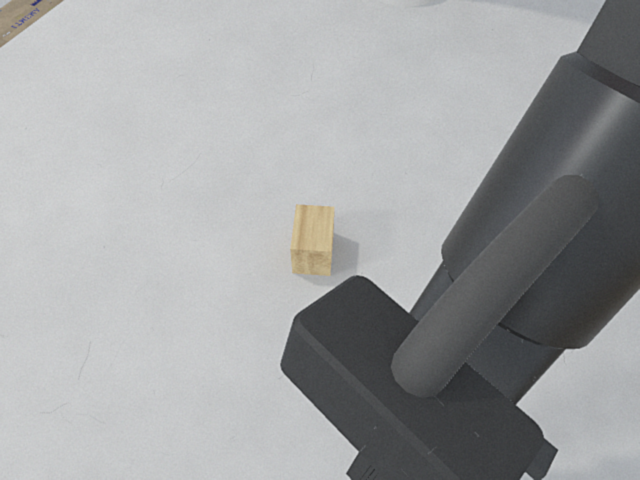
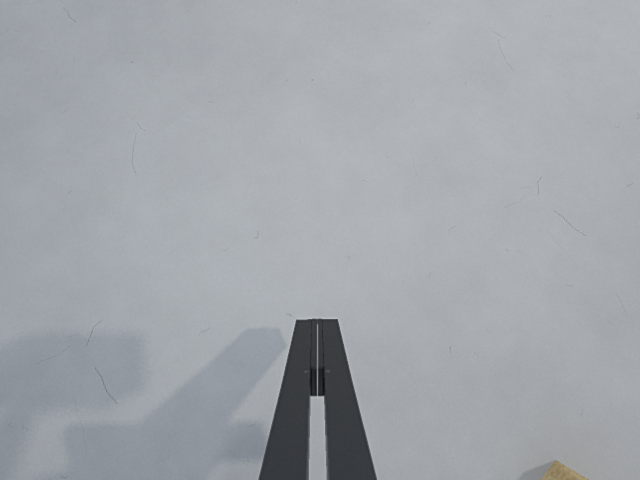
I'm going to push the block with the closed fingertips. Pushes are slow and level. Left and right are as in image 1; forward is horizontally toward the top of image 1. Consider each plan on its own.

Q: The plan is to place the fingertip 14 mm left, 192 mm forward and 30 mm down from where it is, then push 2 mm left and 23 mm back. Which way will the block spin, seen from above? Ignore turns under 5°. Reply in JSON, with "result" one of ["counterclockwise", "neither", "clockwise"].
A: {"result": "clockwise"}

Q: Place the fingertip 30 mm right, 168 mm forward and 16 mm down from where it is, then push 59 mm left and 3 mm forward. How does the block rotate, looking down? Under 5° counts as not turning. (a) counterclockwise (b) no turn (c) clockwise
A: a

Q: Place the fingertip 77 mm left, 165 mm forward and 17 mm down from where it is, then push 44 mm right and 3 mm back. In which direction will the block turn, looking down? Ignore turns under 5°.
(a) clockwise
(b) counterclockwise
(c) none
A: a

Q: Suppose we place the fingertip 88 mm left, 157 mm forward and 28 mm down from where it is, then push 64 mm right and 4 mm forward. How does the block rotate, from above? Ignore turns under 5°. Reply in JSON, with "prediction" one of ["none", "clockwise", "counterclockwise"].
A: {"prediction": "clockwise"}

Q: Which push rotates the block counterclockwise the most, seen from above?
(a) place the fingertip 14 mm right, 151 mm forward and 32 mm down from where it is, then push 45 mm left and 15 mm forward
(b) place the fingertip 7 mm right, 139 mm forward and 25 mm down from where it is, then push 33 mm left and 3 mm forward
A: (a)
